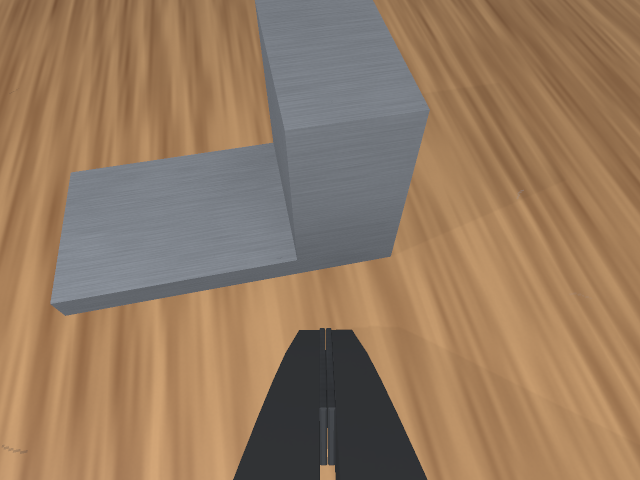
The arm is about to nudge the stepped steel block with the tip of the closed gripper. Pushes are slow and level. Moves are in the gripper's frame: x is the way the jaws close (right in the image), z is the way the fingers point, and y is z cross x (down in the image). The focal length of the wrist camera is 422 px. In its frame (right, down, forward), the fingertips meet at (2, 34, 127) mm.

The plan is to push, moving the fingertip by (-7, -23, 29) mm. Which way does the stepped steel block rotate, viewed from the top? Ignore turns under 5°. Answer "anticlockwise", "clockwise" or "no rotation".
no rotation
